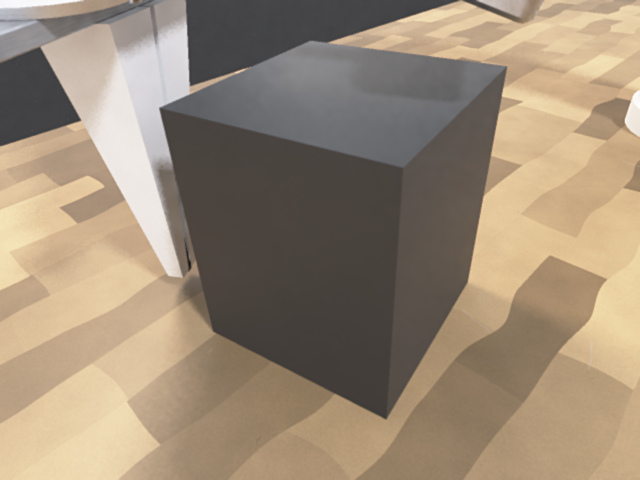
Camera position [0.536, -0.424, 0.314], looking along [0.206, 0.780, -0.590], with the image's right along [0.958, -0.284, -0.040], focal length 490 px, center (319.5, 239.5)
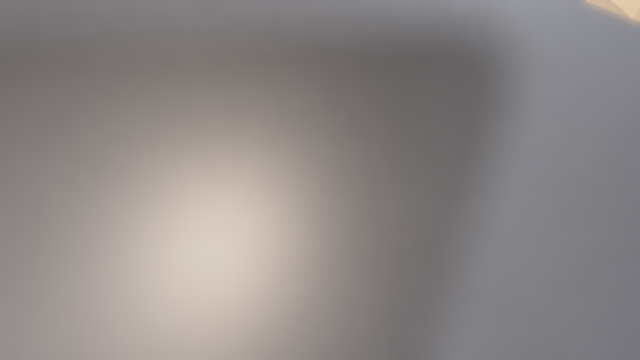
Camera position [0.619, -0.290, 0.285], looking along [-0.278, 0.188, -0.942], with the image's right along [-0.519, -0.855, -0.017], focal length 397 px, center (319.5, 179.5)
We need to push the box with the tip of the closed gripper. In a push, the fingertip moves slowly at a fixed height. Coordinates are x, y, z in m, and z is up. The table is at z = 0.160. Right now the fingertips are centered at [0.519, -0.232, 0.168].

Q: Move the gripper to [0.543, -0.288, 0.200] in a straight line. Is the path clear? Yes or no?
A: No
